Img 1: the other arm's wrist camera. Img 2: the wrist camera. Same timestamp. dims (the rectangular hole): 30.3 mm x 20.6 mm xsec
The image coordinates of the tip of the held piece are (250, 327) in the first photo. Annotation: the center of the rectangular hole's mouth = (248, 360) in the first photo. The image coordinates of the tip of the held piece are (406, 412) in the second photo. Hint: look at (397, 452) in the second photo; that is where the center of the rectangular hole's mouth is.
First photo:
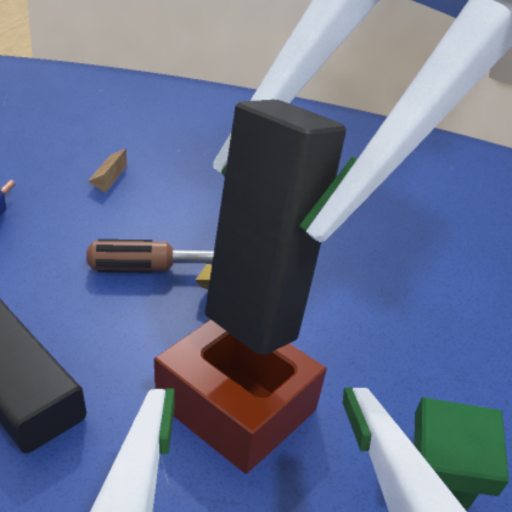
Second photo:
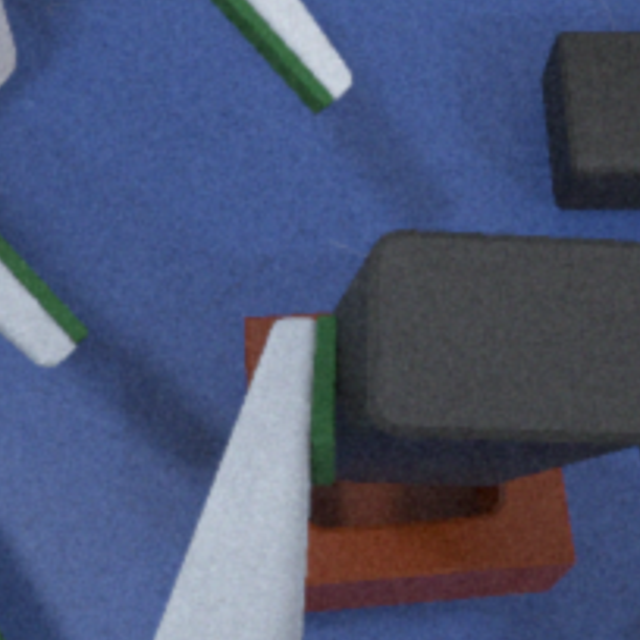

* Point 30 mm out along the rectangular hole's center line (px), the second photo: (414, 395)
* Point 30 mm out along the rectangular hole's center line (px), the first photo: (256, 298)
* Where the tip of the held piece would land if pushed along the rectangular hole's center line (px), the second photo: (396, 444)
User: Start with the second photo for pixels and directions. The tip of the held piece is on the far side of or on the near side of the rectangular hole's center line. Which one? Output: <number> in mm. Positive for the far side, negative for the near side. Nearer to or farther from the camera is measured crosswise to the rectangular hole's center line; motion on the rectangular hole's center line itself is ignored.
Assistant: 1.1
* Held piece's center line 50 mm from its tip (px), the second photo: (473, 366)
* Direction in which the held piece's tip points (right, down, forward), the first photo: [-0.13, 0.85, 0.50]
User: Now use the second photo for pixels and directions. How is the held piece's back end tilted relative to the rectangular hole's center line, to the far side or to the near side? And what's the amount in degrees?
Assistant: Near side, 8°
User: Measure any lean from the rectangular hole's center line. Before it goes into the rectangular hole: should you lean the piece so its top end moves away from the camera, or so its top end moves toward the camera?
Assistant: away
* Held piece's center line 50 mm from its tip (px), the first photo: (276, 190)
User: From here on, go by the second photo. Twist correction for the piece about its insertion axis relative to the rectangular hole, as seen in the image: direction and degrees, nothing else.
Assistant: counterclockwise 5°
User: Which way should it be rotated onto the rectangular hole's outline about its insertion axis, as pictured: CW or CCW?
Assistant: CCW
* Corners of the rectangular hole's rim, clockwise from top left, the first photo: (198, 353), (236, 326), (299, 367), (262, 399)
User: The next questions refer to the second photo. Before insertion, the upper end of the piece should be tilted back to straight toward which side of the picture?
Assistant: Left
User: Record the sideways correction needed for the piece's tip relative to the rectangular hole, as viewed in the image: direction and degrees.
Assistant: Right, 6°
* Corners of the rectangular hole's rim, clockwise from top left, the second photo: (293, 393), (485, 379), (503, 512), (303, 529)
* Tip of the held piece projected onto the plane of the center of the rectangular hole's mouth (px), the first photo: (246, 362)
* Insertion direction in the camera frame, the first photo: [-0.04, 0.77, 0.64]
